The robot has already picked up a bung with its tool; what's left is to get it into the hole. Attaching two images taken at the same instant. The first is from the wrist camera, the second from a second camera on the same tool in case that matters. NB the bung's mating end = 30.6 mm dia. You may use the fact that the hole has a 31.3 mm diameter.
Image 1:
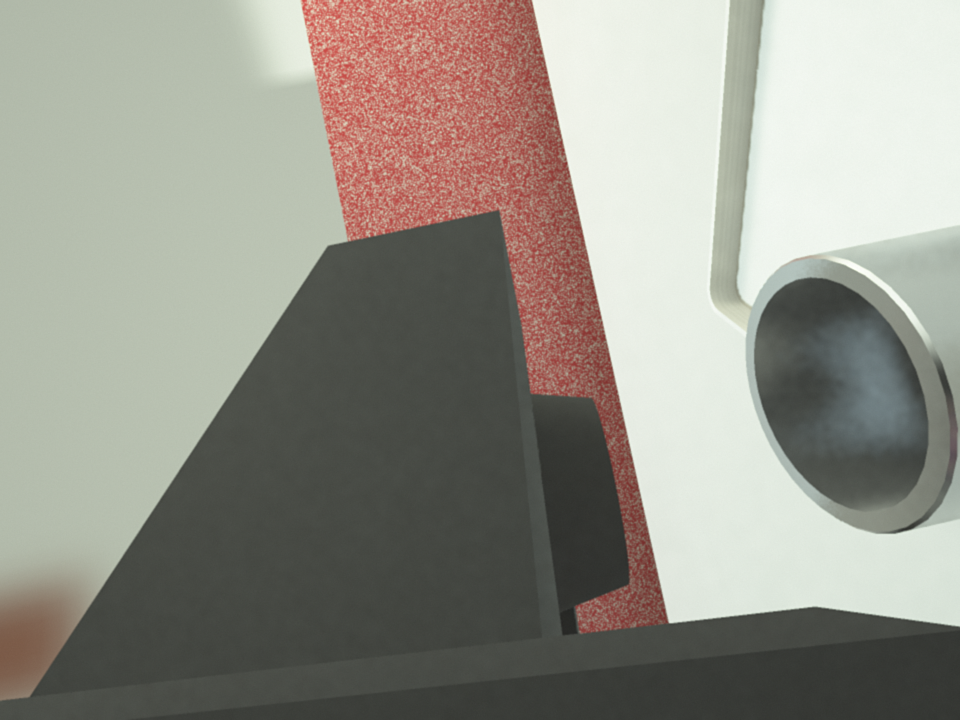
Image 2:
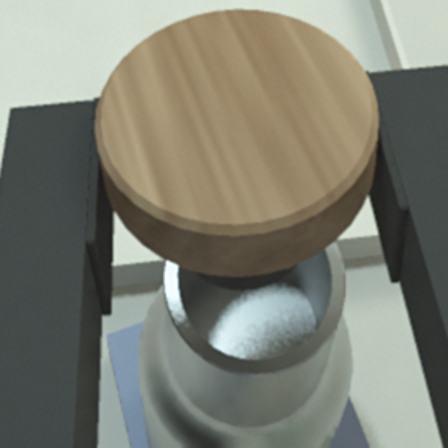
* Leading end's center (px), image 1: (607, 487)
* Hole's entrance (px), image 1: (822, 393)
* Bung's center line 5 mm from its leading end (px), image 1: (569, 492)
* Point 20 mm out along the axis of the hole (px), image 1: (679, 424)
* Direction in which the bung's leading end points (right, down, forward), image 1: [0.98, -0.17, -0.11]
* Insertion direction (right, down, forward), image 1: [0.98, -0.20, 0.04]
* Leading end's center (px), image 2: (242, 225)
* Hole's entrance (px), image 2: (254, 274)
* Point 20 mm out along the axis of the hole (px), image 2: (260, 229)
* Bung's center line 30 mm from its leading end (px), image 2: (236, 108)
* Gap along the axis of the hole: 31 mm
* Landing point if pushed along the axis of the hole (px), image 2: (236, 298)
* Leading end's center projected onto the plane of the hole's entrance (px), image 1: (839, 436)
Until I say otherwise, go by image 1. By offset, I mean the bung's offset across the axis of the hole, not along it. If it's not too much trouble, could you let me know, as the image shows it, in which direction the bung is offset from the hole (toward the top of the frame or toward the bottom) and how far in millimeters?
Toward the bottom of the frame, 6 mm
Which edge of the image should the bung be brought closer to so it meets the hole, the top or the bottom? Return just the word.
top
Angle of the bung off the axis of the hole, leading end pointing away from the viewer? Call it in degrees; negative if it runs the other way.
-8
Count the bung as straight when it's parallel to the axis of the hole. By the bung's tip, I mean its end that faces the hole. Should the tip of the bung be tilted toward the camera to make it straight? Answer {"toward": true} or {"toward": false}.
{"toward": false}
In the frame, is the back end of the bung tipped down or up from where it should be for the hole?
up
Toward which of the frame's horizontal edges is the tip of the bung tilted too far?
Toward the bottom edge
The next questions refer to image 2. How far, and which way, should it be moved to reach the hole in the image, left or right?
3 mm right
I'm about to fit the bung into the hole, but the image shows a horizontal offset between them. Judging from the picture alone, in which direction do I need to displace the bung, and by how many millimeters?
Right, 3 mm.
